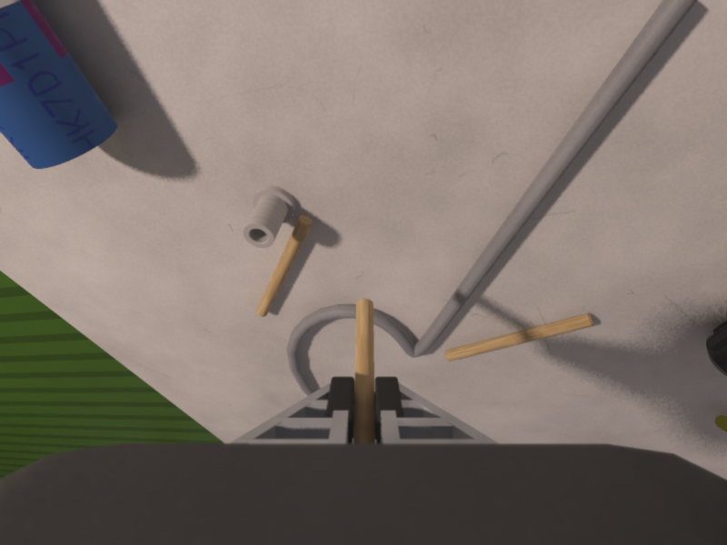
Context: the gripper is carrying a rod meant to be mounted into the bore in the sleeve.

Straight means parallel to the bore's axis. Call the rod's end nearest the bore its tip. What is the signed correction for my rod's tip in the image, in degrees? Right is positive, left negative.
8°
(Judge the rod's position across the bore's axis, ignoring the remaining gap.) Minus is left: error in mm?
37.1 mm
